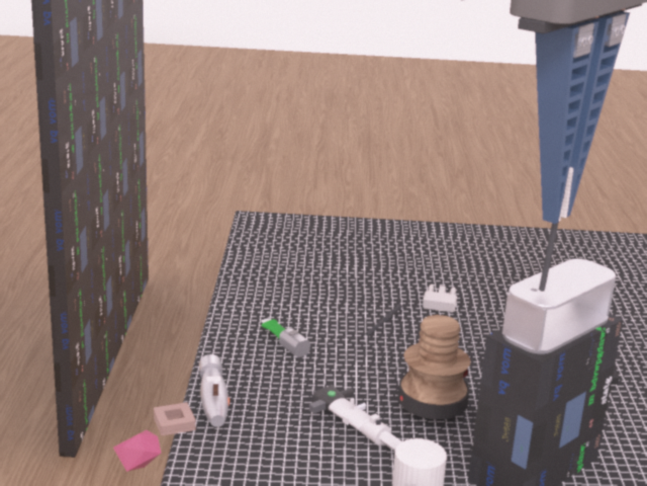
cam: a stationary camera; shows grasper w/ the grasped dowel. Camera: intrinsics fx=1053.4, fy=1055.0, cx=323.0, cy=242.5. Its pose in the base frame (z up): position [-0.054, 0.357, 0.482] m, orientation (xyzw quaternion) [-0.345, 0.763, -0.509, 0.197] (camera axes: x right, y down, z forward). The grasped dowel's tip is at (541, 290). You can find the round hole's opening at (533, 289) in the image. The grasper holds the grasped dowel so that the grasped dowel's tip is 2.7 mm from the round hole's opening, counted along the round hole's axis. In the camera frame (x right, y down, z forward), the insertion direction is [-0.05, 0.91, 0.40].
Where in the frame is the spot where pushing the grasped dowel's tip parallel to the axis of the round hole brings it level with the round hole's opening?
(540, 294)
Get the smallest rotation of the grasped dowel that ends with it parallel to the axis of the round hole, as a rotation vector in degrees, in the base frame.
[-8, -1, 0]
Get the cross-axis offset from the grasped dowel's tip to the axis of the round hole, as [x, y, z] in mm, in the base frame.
[6.9, -2.0, 0.0]
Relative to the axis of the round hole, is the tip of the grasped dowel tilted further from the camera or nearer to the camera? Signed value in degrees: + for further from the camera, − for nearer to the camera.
-7
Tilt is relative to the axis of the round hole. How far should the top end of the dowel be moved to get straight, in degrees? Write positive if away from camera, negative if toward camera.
-7°
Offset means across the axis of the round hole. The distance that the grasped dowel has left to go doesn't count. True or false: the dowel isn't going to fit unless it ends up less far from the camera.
False
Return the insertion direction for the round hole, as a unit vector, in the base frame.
[0.00, 0.00, -1.00]
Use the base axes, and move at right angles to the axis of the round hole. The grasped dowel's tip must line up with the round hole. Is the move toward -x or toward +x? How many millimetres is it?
+x, 6.9 mm
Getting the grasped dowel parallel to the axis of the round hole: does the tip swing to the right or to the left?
right
